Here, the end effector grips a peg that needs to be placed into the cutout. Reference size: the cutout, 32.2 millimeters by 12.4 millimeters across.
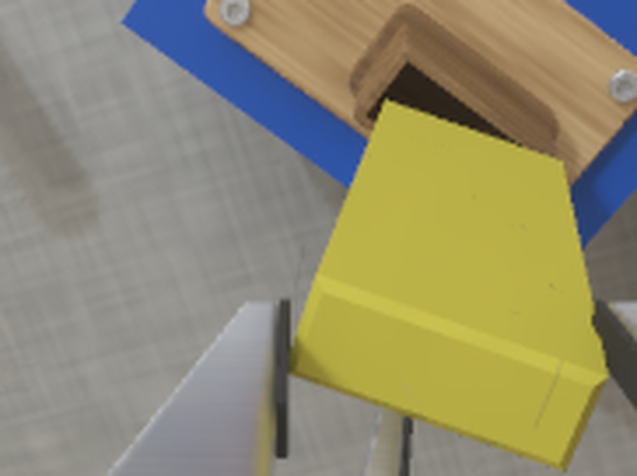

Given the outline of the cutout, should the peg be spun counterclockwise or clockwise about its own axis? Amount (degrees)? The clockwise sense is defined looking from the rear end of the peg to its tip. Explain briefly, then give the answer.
Across its tip, its midline runs from (381, 132) to (542, 188)
Matched to the cutout, that would run from (394, 109) to (528, 211)
So it's rolled about 18° counterclockwise
=> 18 deg clockwise
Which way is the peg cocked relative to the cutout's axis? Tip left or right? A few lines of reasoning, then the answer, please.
Tip at (462, 160)
50 mm back along its center line: (454, 245)
If it were straight, that would be at (473, 261)
The difference has a component of 17.3 px left
At about 7.46 px/mm, that's 17.3 / 7.46 = 2.3 mm
Its rear end leans asin(2.3 / 50) = 3° that way, so its tip points right
=> right
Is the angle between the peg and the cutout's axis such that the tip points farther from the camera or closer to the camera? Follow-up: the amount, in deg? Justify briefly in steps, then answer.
If it were straight, the peg would be seen about 16° from end-on
It's seen about 13° from end-on
Its rear end leans 16 - 13 = 3° closer to the camera, so its tip points farther from the camera
=> 3 deg farther
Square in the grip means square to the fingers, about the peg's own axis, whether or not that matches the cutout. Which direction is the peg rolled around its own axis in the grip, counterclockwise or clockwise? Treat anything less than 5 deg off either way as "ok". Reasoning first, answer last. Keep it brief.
Across its tip, its midline runs from (381, 132) to (542, 188)
Square in the fingers, that would run from (376, 158) to (548, 163)
So it's rolled about 18° clockwise
=> clockwise
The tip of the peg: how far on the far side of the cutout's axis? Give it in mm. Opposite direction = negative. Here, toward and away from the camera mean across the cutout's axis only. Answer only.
-0.2
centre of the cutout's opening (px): (457, 141)
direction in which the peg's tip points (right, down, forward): [0.13, -0.32, 0.94]
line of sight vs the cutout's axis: 15 deg
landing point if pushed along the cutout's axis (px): (459, 140)
